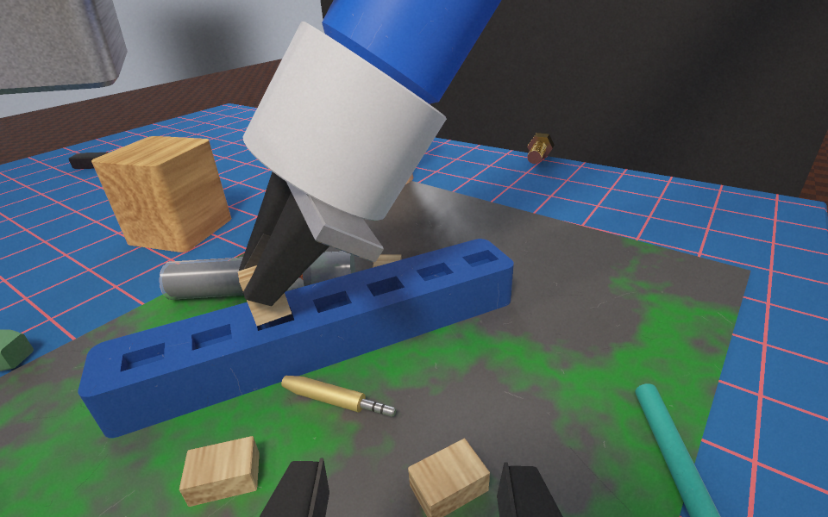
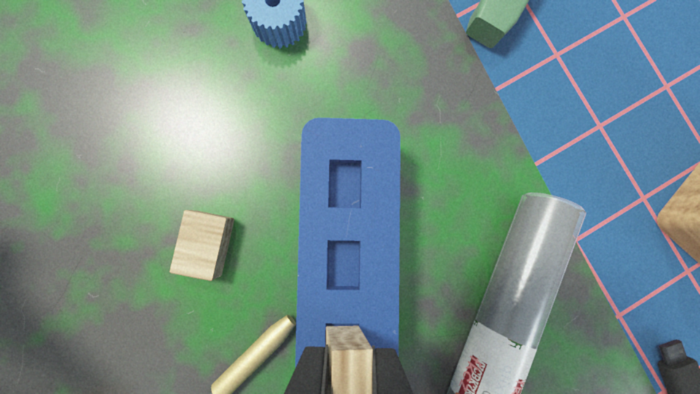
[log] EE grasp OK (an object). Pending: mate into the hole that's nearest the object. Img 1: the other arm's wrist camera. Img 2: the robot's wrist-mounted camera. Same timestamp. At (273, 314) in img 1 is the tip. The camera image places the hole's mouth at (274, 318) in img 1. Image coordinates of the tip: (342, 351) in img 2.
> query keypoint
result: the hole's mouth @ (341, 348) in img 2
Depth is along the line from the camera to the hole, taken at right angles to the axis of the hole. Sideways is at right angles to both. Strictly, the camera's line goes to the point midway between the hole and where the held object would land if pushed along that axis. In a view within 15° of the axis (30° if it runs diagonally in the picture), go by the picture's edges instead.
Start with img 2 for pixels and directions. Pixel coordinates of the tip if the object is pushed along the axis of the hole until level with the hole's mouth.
(341, 348)

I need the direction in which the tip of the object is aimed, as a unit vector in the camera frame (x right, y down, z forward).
[-0.13, 0.13, 0.98]

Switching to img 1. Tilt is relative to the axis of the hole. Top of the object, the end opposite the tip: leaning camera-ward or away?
Away

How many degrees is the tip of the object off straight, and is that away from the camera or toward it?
5.2°, toward the camera

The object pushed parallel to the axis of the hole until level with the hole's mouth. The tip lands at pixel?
(274, 318)

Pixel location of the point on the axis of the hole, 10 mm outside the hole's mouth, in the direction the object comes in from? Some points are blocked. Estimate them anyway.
(269, 299)

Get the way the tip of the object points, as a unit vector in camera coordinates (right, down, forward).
[0.15, 0.87, 0.47]

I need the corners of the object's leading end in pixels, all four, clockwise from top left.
(254, 315), (288, 303), (291, 314), (257, 326)

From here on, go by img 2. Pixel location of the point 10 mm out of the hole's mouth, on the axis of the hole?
(342, 364)

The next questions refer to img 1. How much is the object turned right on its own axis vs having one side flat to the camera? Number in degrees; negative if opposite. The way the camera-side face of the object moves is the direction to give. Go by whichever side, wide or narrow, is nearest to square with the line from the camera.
-2.4

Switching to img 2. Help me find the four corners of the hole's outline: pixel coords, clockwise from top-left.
(325, 323), (359, 323), (358, 374), (324, 374)

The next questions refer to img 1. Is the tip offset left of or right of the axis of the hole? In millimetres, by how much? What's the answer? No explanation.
0 mm

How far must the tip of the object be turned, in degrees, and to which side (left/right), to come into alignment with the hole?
4.3 degrees, left

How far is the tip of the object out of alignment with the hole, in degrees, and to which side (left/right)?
4.3 degrees, right

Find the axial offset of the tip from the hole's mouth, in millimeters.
2 mm

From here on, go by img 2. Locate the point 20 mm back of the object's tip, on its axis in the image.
(351, 380)
